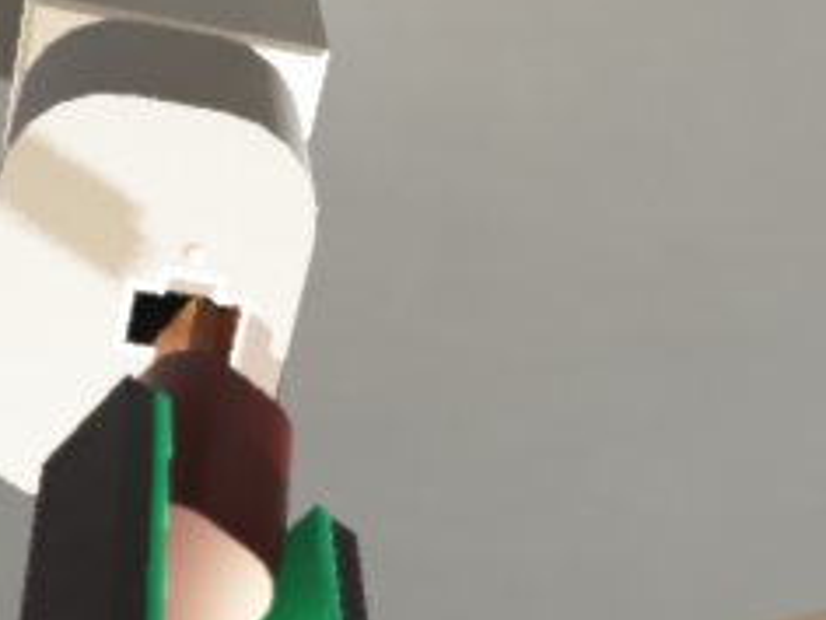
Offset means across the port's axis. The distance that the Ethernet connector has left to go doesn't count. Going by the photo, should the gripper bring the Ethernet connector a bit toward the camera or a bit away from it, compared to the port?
A bit away from the camera, 1.2 mm.
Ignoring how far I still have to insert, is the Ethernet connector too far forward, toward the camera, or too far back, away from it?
It's too far forward.
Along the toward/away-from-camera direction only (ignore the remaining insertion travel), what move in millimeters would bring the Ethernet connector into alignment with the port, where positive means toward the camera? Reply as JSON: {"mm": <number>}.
{"mm": -1.2}
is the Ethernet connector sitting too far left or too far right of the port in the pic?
too far right
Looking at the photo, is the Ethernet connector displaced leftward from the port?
No
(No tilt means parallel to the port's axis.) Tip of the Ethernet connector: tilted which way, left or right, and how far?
5.1° to the right
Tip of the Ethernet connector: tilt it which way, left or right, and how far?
5.1° to the left
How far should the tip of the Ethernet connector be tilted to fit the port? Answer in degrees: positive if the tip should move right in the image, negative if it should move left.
-5.1°
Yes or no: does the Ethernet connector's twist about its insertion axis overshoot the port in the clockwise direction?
Yes
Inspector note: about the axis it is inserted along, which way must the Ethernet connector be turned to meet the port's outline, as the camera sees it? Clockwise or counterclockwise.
counterclockwise
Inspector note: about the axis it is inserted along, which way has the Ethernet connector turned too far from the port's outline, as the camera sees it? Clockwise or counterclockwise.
clockwise
